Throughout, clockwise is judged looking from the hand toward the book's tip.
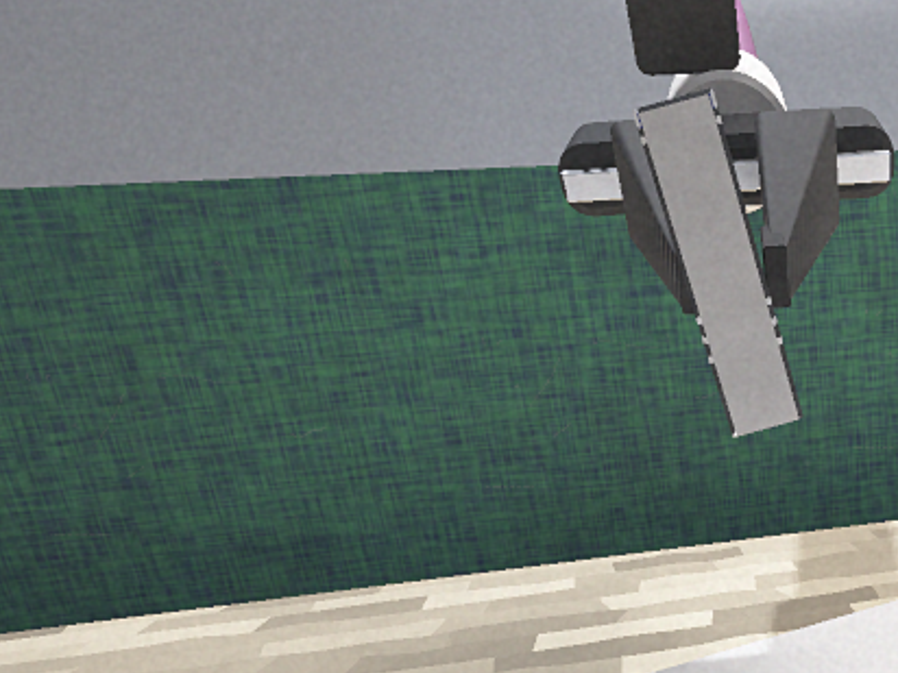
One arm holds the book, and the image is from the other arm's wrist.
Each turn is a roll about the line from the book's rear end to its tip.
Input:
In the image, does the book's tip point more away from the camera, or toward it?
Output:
toward
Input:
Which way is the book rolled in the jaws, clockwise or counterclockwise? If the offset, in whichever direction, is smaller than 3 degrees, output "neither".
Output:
clockwise
